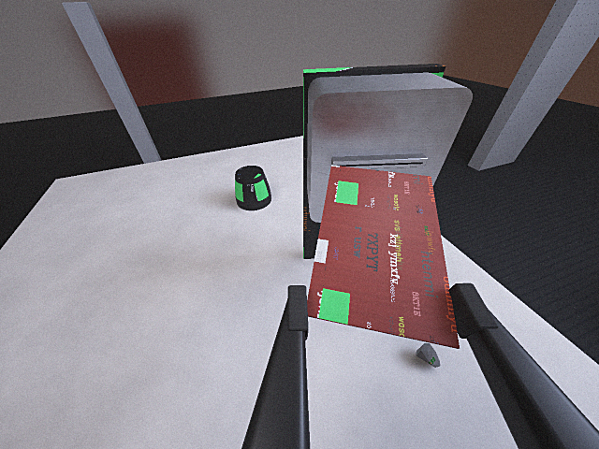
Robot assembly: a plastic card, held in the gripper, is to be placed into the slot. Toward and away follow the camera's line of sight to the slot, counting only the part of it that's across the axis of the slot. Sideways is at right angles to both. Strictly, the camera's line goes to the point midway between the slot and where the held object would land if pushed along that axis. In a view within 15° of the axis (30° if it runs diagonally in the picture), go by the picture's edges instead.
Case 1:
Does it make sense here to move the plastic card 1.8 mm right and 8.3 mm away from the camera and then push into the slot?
Not yet. Tilt the plastic card's rear end 18.1° right and 2.3° towards the camera, pivoting on its tip. Then make that move, and slide it straight in.
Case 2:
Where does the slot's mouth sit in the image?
[379, 164]
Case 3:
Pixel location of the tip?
[379, 170]
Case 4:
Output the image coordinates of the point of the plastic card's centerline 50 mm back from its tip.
[378, 246]
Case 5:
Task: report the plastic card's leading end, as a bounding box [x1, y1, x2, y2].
[333, 165, 428, 176]
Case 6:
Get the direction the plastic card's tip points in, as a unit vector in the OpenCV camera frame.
[0.21, -0.82, 0.53]
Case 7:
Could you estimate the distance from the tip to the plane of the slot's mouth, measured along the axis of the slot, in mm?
17.8 mm
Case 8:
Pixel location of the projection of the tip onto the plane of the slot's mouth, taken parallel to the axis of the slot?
[371, 156]
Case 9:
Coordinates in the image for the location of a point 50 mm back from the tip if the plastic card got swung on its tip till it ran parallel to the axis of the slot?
[414, 232]
